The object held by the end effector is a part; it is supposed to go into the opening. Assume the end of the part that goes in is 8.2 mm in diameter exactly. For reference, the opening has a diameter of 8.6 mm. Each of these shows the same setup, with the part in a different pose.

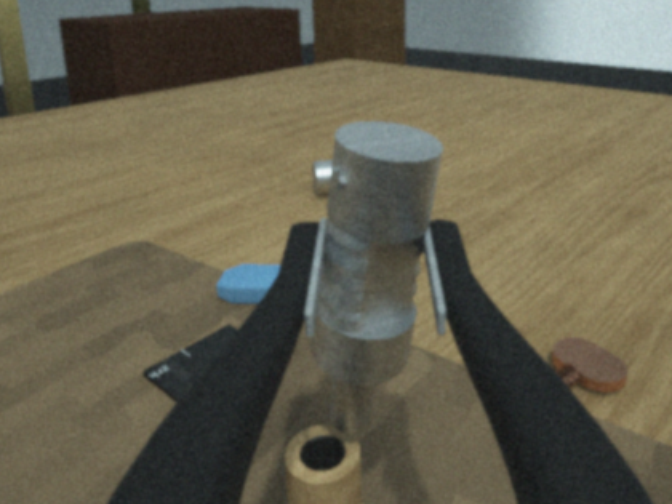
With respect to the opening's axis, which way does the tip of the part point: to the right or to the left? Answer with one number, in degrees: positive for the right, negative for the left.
-7

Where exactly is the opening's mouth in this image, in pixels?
(322, 452)

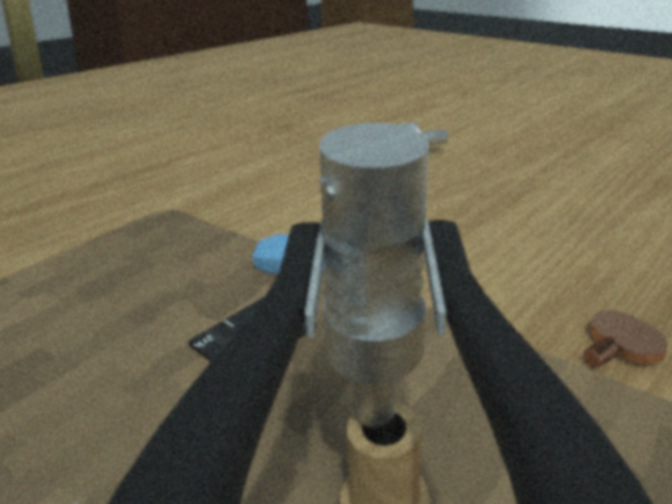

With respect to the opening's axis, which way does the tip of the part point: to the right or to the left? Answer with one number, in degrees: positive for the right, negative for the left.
-1

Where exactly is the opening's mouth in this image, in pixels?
(384, 427)

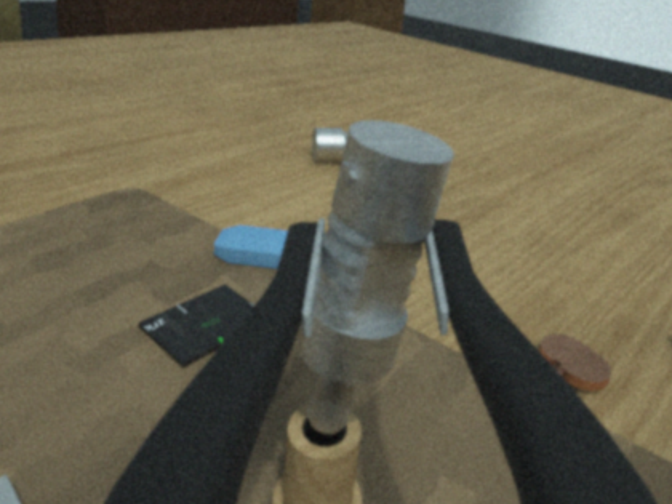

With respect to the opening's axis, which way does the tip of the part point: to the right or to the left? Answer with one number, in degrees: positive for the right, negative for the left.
-7

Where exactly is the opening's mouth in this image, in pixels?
(324, 428)

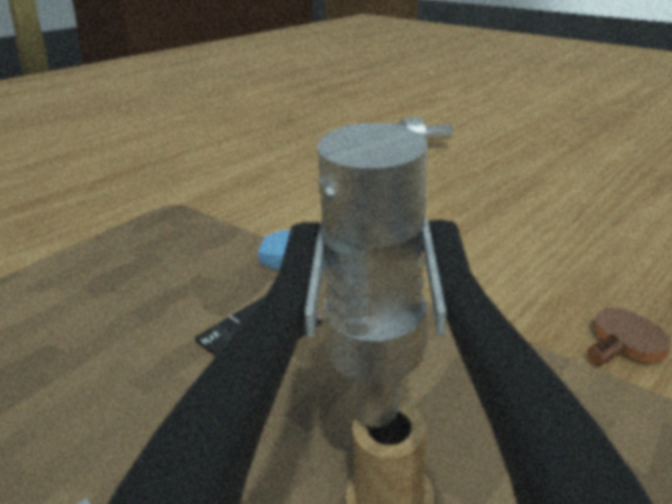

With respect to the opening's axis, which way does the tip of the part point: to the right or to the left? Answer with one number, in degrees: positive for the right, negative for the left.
0

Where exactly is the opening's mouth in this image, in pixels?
(389, 426)

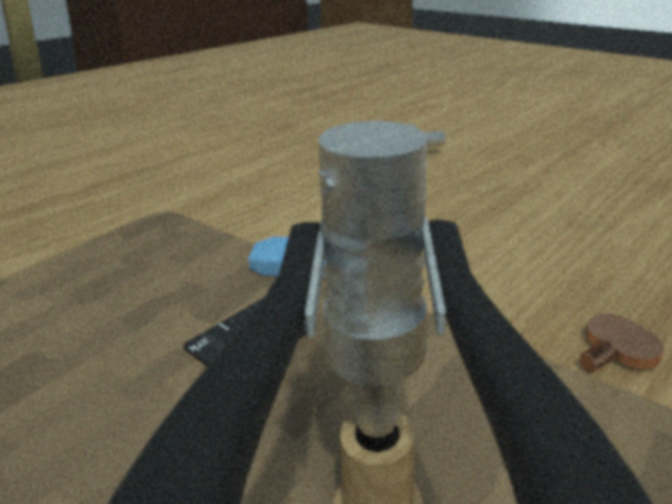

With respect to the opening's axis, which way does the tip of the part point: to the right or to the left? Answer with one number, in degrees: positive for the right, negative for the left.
0

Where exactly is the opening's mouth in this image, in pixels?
(377, 433)

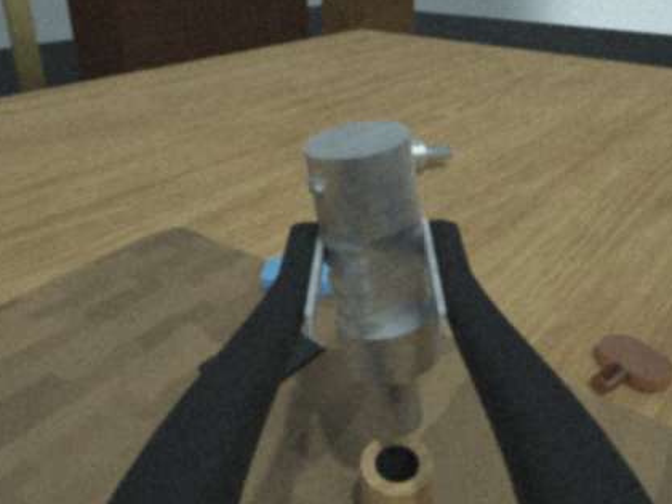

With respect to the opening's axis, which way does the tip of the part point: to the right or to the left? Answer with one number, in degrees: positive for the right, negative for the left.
8

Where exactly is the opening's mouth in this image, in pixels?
(397, 463)

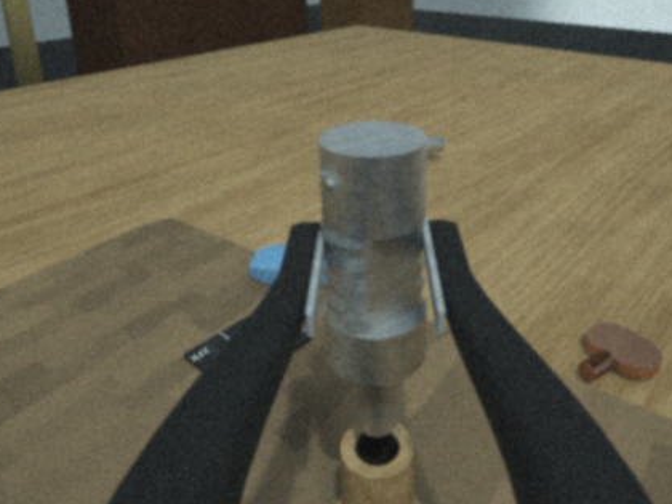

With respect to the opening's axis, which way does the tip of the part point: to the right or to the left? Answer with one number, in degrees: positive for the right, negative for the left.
0

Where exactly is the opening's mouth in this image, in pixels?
(377, 446)
